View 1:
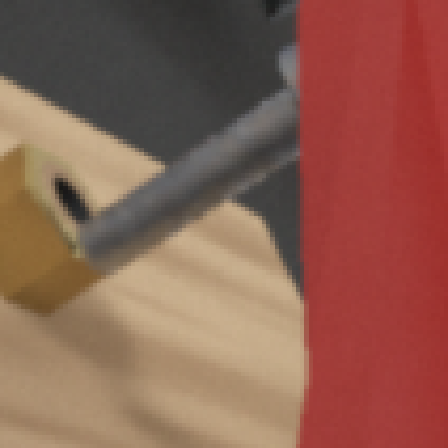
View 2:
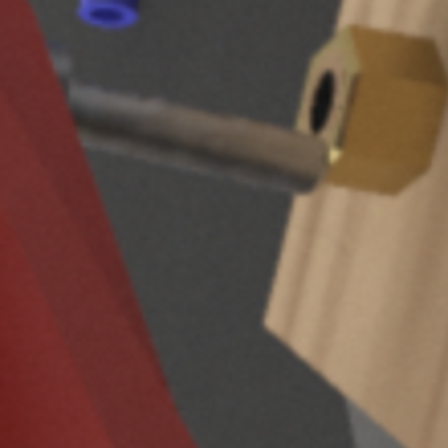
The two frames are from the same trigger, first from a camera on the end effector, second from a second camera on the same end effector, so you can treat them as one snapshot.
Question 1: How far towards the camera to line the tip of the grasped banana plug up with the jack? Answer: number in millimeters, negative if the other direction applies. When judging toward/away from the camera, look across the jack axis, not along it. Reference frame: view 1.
-6.2
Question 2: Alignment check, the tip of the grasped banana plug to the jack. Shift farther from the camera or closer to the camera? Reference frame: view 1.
farther
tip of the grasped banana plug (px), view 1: (88, 255)
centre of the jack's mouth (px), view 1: (73, 203)
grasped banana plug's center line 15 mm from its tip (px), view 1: (275, 132)
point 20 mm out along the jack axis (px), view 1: (310, 43)
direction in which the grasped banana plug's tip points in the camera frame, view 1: [-0.81, 0.53, 0.24]
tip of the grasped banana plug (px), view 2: (321, 168)
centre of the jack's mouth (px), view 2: (323, 102)
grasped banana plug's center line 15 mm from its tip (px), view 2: (96, 116)
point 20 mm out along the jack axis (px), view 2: (32, 49)
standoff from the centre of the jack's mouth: 1.0 mm
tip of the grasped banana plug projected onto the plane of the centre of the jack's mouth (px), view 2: (337, 171)
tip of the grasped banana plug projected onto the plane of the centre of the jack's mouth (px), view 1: (75, 263)
